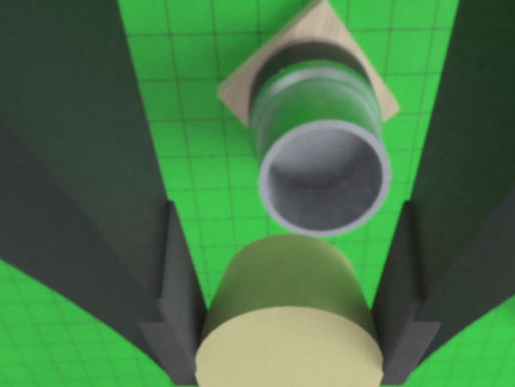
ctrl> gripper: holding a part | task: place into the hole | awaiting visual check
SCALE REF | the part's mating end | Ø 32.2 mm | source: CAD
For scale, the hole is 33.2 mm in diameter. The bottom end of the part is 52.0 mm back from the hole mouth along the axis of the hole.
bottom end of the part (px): [289, 288]
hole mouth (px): [324, 183]
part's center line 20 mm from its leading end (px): [289, 360]
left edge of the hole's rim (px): [267, 191]
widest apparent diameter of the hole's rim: 117 px
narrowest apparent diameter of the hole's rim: 102 px
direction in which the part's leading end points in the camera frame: [-0.01, -0.73, 0.68]
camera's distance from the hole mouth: 16.5 cm
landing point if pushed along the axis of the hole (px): [278, 159]
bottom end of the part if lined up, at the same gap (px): [347, 312]

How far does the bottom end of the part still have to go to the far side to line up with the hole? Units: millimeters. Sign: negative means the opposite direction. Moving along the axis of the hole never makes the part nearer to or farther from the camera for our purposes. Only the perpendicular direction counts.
9

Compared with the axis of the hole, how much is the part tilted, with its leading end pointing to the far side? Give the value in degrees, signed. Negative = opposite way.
0

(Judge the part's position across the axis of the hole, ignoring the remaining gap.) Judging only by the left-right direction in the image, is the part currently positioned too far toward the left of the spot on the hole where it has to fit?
Yes

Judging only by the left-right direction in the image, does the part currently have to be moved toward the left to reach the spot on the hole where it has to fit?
No
